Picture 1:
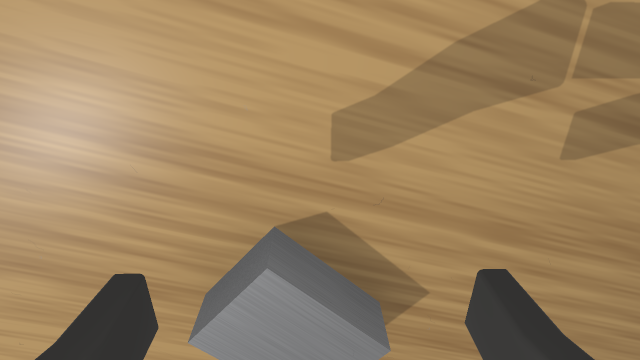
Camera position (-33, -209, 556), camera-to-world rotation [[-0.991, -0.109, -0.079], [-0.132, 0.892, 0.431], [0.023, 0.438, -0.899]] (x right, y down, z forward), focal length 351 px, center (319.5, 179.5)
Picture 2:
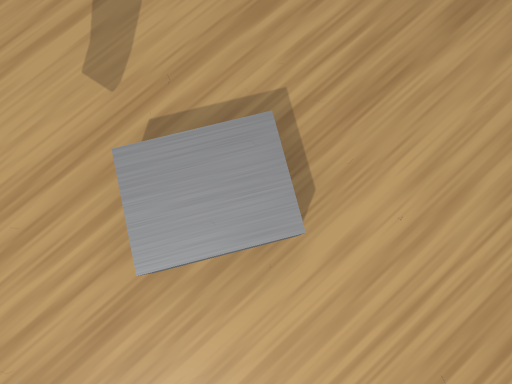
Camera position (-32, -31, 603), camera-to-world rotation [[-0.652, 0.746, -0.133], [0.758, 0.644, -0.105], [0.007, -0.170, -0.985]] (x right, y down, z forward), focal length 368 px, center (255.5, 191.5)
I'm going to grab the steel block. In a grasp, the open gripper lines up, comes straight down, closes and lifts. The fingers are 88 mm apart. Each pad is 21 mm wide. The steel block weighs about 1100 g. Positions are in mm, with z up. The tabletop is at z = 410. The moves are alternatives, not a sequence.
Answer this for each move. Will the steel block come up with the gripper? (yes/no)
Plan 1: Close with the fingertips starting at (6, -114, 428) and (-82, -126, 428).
no
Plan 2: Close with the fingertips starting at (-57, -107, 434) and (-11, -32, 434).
yes
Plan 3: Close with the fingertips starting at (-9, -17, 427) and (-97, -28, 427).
no
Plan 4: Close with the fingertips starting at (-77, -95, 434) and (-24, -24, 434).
yes
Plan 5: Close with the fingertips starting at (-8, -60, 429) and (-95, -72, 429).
no
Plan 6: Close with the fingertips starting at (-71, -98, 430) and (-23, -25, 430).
yes
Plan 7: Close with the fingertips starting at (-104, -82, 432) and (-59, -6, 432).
no
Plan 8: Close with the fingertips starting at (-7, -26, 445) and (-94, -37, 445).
no
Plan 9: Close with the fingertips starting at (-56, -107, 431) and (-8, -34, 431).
yes
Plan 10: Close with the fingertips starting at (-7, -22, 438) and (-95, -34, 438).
no
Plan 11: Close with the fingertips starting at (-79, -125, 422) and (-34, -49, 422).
no
